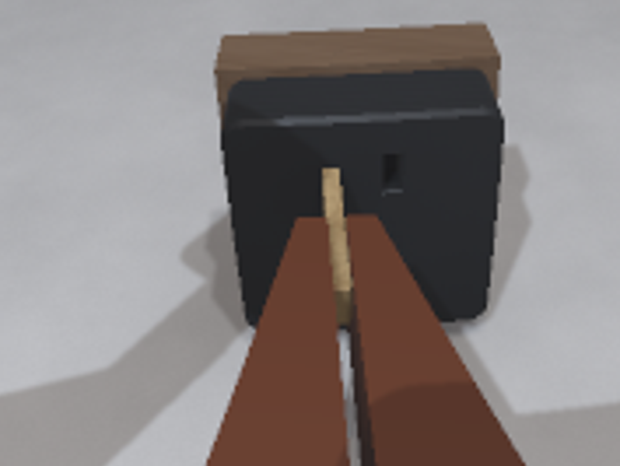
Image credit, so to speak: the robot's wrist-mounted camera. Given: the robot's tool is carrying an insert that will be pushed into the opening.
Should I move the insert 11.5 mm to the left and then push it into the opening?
Not yet. That move goes the wrong way. Tilt the insert's tail end 2 degrees to the left, pivoting on its leading end. Turn it 3 degrees anticlockwise, as seen from its tail end. Shift the insert 11.5 mm to the right. Then slide it straight in.

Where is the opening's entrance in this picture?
(392, 173)

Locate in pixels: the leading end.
(330, 184)

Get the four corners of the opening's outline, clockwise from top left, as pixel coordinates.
(384, 155), (401, 154), (401, 190), (384, 191)

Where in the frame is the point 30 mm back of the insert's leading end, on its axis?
(341, 299)

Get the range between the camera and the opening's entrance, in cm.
14.6 cm

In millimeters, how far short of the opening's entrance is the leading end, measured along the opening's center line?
1.2 mm

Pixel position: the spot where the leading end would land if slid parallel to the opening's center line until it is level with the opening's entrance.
(330, 180)

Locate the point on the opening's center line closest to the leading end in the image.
(393, 177)
